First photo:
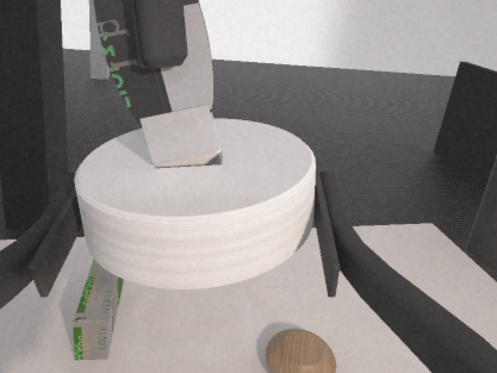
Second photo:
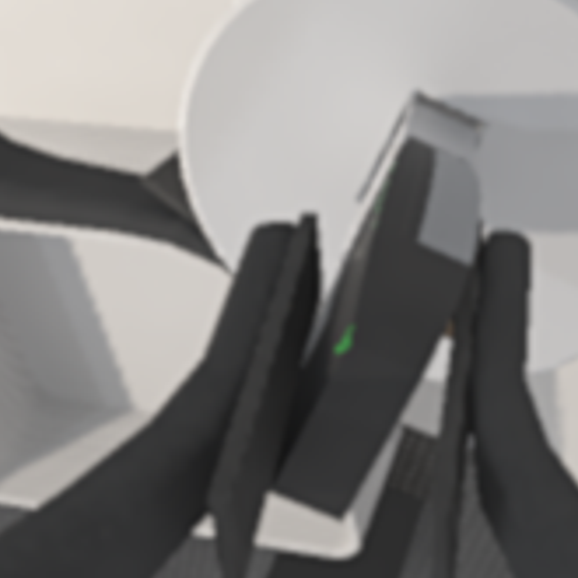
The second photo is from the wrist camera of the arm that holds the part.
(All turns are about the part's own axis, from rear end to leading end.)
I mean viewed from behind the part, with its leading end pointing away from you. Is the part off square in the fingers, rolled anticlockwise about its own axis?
no
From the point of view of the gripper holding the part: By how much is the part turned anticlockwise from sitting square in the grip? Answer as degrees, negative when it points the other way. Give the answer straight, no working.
-25
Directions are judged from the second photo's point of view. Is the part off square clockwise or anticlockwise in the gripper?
clockwise
